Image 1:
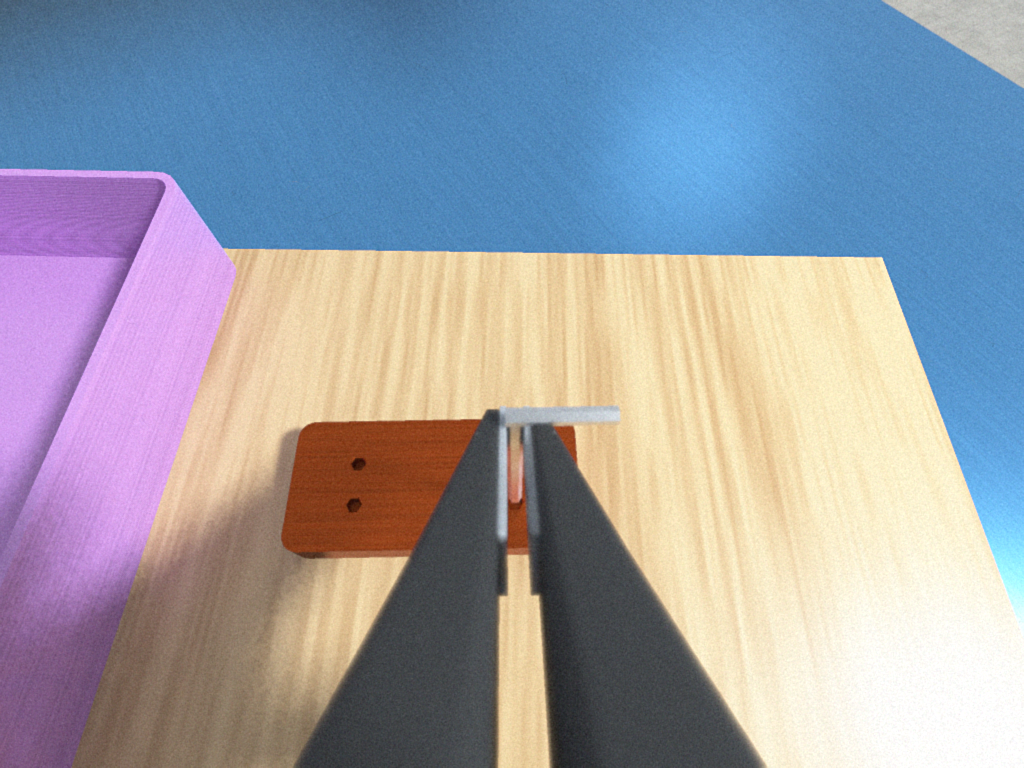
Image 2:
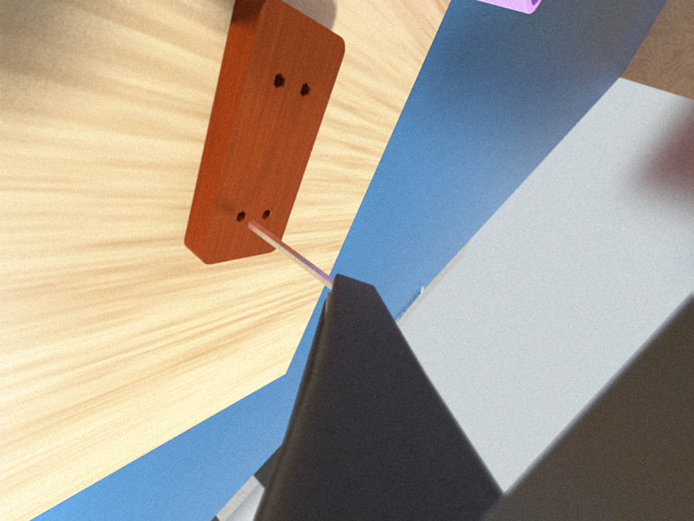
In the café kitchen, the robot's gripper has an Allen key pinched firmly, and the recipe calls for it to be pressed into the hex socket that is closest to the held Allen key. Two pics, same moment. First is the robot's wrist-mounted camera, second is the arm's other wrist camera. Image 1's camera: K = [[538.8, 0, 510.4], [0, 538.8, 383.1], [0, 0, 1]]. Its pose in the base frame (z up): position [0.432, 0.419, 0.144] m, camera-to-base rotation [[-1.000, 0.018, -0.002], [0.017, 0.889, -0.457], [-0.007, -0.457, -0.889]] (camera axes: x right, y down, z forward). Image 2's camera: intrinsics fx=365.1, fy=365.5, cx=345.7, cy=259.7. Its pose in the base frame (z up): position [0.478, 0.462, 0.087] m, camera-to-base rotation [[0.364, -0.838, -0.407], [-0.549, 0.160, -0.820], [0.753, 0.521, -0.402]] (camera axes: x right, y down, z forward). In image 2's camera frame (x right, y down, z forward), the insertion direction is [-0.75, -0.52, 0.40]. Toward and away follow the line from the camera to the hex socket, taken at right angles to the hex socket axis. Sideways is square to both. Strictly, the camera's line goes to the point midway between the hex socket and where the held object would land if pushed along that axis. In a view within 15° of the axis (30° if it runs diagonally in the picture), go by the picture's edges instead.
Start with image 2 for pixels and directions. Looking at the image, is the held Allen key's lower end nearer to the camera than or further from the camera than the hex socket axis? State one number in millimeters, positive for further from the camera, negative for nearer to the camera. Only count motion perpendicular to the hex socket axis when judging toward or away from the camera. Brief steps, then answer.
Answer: Image 2: tip at (251, 224), hex socket at (241, 216)
Image 1: tip at (515, 497), hex socket at (515, 501)
Let g be the gap along the axis, d the offset away from image 2's camera, and s the offset downward in image 2
s ≈ 0.1 mm
In image 2 it looks 3.6 mm out along the axis: 0.76 g + 0.65 d = 3.6
In image 1 it looks 1.0 mm out along the axis: 0.26 g + 0.84 d - 0.48 s = 1.0
Solving: g = 5.0 mm, d = -0.3 mm
So: -0.3
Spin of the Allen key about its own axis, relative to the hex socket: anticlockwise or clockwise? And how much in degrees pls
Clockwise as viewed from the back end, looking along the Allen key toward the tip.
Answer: 0 degrees
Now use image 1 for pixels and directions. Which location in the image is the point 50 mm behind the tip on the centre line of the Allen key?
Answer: (514, 413)
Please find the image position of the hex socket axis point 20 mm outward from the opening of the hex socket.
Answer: (515, 477)
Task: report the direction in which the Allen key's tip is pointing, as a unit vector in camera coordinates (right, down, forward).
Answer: [0.01, 0.46, 0.89]
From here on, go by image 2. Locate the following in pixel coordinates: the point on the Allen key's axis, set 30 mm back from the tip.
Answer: (322, 276)
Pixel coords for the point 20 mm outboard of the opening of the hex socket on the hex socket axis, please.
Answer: (285, 249)
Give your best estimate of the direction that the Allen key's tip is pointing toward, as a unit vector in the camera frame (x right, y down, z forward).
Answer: [-0.75, -0.52, 0.40]
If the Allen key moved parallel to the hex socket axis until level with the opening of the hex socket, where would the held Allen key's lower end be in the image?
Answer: (241, 216)
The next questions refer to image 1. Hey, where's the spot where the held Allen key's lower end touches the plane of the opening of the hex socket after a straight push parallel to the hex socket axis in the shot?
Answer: (515, 502)
